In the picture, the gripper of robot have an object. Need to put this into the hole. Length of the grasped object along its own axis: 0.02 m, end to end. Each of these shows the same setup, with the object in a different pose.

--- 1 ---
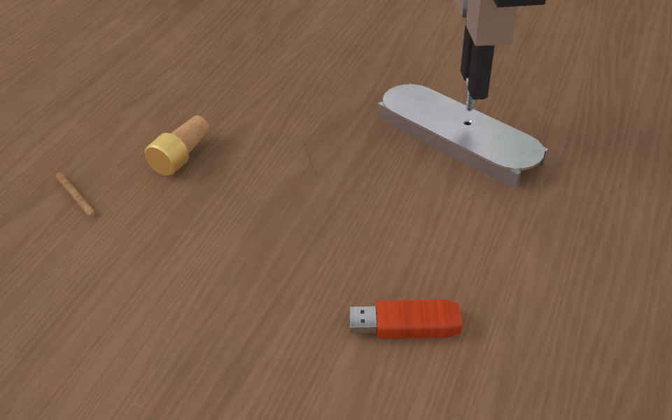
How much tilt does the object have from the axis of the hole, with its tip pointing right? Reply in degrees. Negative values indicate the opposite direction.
0
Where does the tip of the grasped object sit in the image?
(469, 109)
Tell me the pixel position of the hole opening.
(467, 122)

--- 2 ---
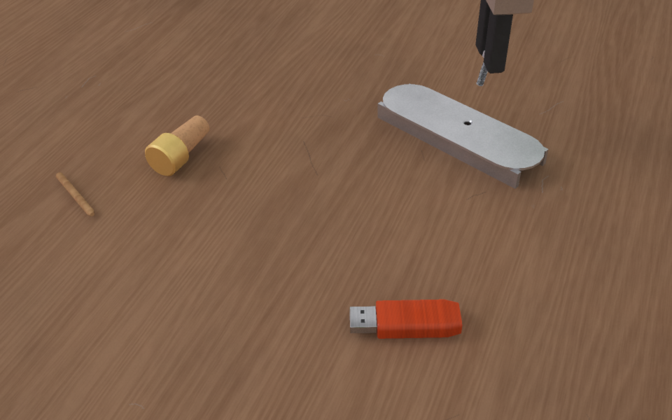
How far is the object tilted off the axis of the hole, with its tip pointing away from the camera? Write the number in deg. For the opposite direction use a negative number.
-2
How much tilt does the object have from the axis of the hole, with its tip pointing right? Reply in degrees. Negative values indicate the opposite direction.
-10
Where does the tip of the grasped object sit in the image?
(479, 84)
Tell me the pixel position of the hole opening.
(467, 122)

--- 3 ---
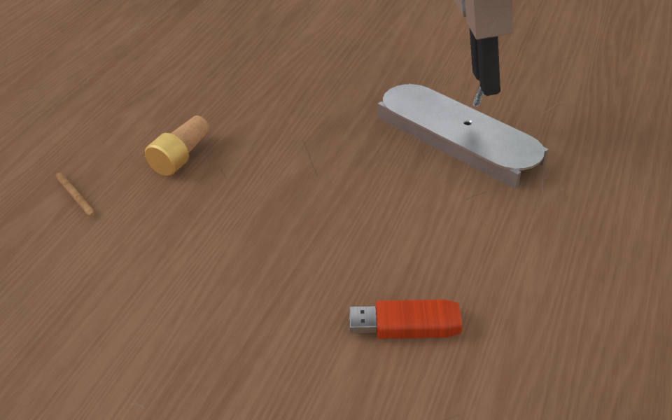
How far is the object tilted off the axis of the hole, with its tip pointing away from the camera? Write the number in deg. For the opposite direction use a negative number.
3
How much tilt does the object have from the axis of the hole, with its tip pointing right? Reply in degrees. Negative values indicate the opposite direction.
-13
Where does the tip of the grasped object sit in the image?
(475, 104)
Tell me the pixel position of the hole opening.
(467, 122)
